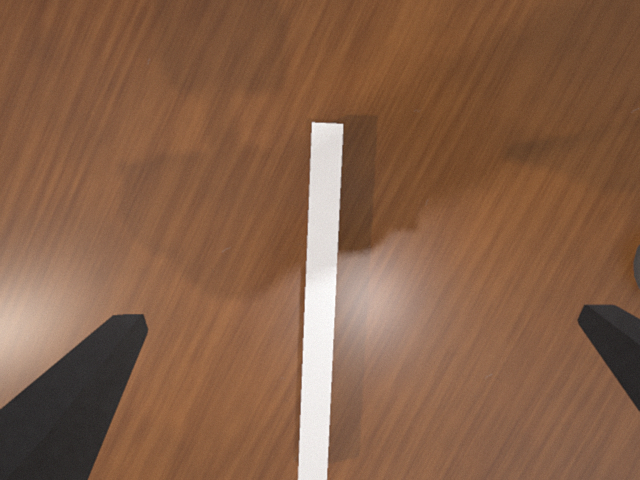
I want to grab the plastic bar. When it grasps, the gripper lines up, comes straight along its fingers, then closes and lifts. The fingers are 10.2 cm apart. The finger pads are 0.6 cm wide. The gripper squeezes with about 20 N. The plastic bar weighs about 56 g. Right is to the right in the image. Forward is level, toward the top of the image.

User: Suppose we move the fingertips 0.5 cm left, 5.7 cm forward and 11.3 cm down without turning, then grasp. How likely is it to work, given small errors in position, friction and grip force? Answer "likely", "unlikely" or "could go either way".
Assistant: could go either way
